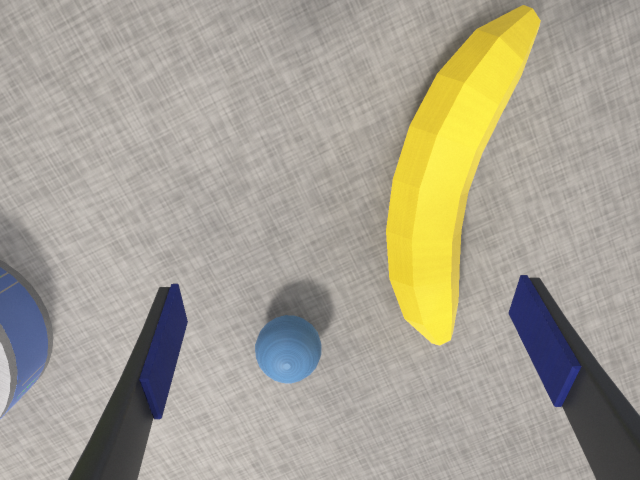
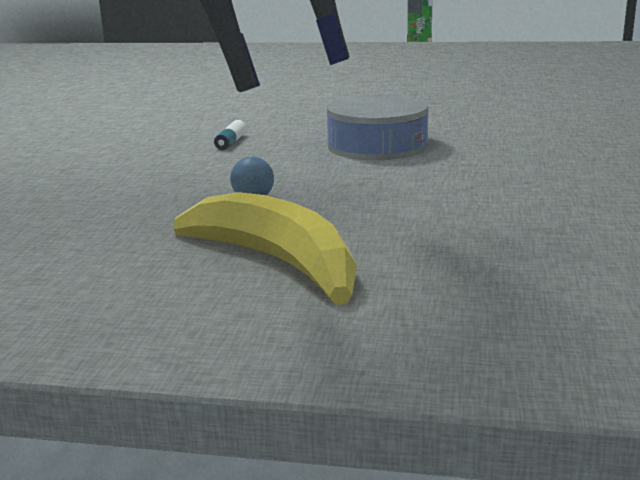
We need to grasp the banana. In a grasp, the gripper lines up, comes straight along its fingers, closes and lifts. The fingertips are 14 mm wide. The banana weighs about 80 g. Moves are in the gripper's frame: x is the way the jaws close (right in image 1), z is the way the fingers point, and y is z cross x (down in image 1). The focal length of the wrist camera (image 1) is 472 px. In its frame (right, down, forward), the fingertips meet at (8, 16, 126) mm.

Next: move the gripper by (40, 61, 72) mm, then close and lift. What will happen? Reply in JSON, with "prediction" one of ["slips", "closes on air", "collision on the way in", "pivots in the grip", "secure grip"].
{"prediction": "secure grip"}

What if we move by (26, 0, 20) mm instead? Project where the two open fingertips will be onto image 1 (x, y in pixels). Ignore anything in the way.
(283, 254) and (574, 247)

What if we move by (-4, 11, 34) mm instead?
(198, 256) and (458, 250)

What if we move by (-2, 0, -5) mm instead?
(173, 316) and (513, 307)

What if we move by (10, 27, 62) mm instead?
(250, 242) and (467, 237)

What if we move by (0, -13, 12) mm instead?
(182, 237) and (506, 229)

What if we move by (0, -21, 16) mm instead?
(182, 204) and (510, 197)

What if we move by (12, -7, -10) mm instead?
(221, 309) and (583, 300)
